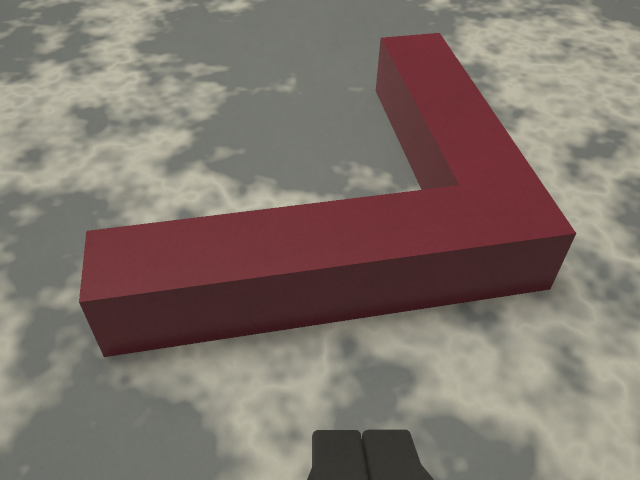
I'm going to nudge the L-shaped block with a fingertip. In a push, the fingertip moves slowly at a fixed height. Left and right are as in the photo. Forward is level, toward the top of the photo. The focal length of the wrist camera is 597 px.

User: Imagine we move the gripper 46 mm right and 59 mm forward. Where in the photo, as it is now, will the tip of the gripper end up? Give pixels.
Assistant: [527, 229]

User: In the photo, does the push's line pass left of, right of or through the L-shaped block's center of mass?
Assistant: Right of it

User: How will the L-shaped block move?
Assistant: It slides, and turns counterclockwise by about 10° (seen from above).

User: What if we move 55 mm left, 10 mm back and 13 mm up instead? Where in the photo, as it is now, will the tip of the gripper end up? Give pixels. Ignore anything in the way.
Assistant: [36, 469]
